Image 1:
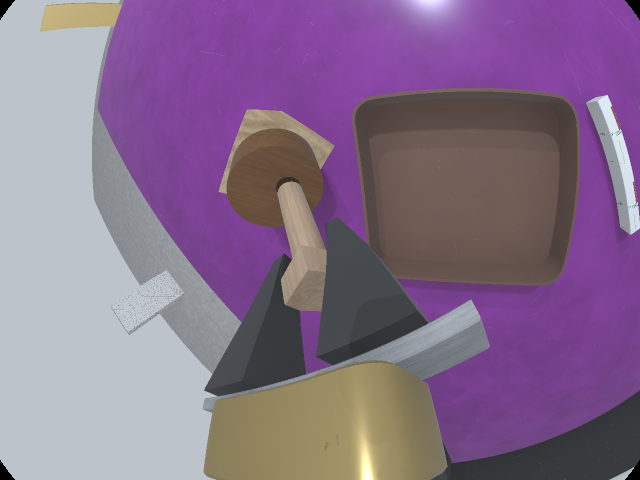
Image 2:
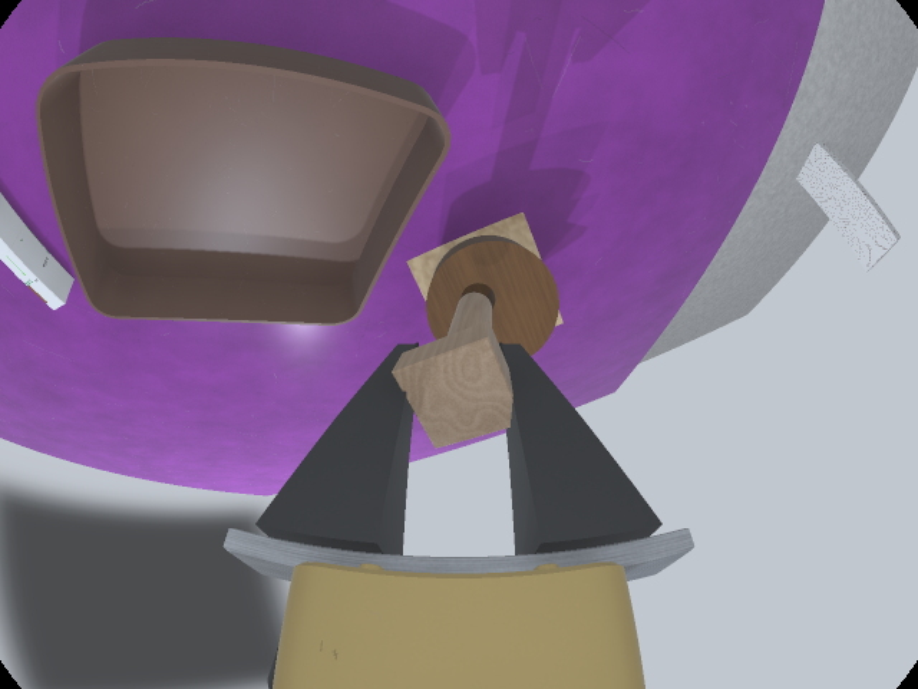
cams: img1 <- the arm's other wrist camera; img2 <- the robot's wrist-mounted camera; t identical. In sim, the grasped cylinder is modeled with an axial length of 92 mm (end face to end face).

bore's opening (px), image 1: x=288, y=187
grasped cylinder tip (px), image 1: x=290, y=192
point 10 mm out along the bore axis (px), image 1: x=289, y=194
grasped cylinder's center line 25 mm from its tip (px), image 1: x=296, y=211
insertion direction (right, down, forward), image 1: [-0.19, -0.72, 0.67]
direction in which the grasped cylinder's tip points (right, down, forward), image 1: [-0.26, -0.67, 0.70]
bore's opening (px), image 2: x=478, y=300
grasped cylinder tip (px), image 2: x=474, y=309
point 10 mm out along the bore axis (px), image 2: x=479, y=304
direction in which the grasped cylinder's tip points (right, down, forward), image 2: [0.09, -0.39, 0.92]
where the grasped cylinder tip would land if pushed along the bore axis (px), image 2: x=473, y=303
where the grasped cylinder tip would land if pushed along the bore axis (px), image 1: x=288, y=184
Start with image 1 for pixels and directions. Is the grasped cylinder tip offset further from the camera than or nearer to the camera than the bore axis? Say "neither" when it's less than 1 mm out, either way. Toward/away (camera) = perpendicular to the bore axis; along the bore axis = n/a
nearer
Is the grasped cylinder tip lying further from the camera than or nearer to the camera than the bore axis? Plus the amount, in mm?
3.0 mm nearer
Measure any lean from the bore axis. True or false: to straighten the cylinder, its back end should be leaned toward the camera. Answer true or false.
false
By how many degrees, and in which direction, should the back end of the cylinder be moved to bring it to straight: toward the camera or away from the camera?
3°, away from the camera
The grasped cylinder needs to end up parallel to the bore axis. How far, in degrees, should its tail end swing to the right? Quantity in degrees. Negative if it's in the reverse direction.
-4
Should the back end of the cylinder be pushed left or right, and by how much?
Left, 4°
